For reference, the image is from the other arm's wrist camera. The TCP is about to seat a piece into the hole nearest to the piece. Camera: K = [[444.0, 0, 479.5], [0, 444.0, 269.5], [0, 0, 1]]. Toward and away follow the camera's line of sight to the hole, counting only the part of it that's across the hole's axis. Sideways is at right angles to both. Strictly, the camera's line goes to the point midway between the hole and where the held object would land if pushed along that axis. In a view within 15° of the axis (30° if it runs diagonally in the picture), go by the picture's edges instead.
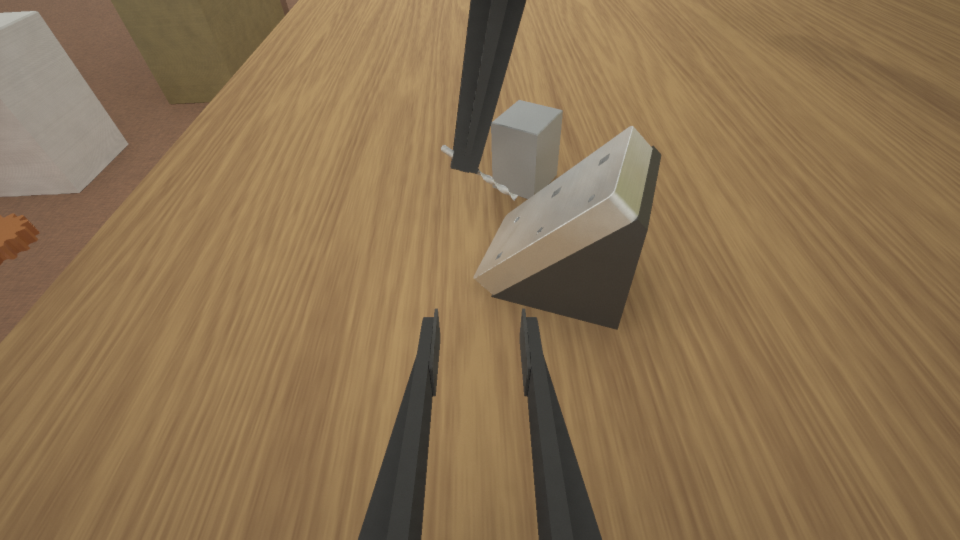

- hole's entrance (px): [517, 219]
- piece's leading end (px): [515, 197]
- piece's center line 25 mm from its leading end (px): [479, 172]
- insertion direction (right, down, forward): [0.72, 0.63, 0.27]
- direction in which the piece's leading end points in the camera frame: [0.79, 0.58, -0.18]
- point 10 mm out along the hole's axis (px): [504, 207]
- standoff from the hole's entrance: 9 mm
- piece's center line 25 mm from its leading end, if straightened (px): [482, 165]
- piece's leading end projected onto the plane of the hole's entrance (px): [527, 208]
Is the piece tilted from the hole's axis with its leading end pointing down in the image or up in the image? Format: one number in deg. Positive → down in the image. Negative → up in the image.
-9
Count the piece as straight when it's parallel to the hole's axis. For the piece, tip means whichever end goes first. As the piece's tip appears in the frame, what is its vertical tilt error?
Tip tilted up
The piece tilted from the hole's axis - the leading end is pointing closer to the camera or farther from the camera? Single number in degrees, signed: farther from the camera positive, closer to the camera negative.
-25
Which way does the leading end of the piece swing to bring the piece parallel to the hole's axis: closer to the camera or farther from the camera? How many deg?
25 degrees farther
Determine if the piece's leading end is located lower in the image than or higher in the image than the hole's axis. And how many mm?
8 mm higher
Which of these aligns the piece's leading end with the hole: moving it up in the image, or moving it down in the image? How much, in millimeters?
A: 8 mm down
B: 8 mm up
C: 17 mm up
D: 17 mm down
A
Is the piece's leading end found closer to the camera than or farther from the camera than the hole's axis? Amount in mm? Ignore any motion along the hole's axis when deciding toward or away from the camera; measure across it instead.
0 mm
